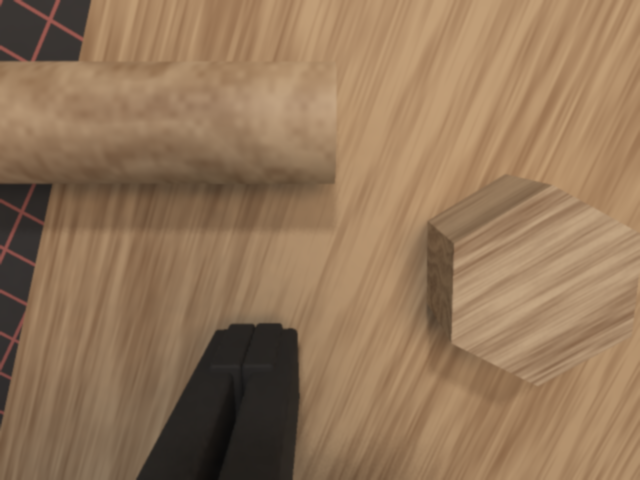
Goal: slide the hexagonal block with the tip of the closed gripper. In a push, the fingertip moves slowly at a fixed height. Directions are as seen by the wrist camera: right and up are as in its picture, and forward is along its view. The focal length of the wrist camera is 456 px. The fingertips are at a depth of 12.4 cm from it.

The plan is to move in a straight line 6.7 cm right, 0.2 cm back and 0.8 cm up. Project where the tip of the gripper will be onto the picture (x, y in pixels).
(508, 336)

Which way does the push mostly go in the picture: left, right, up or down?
right

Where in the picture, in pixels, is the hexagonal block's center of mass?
(520, 273)

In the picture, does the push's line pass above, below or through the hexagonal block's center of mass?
Below it

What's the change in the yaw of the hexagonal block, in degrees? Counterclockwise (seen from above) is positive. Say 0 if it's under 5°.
38
